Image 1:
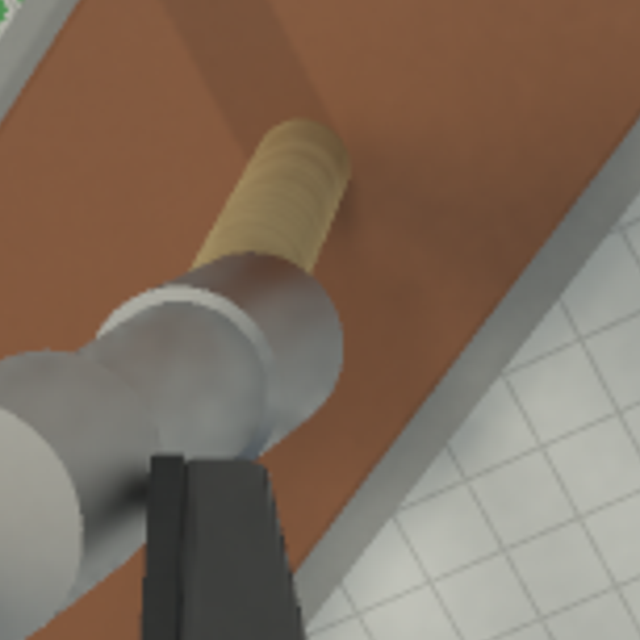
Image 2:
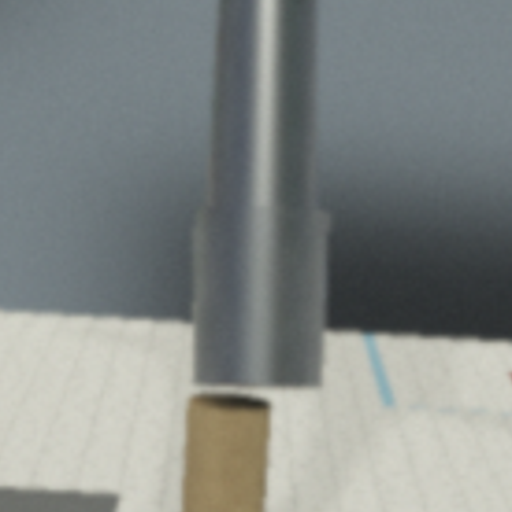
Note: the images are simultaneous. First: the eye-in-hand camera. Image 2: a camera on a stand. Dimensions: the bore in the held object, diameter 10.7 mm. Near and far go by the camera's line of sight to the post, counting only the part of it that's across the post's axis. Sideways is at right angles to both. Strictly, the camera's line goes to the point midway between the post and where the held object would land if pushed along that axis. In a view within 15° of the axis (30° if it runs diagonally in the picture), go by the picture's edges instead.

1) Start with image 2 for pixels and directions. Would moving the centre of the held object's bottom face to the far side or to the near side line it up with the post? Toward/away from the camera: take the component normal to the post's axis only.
far side
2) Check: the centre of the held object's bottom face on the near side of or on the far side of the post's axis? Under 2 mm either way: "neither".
neither
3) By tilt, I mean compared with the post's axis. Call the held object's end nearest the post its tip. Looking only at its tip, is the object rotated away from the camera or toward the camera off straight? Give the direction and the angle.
Toward the camera, 11°
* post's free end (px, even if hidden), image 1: (219, 339)
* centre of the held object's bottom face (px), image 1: (254, 343)
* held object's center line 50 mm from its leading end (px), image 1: (56, 465)
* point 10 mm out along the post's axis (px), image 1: (200, 378)
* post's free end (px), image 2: (229, 401)
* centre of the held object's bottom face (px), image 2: (257, 387)
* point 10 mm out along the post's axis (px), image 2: (234, 320)
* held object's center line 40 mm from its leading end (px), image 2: (266, 51)
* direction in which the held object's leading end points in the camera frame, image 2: [-0.03, 1.00, 0.06]
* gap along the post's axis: 2.2 mm
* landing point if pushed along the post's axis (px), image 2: (256, 405)
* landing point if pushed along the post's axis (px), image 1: (257, 334)
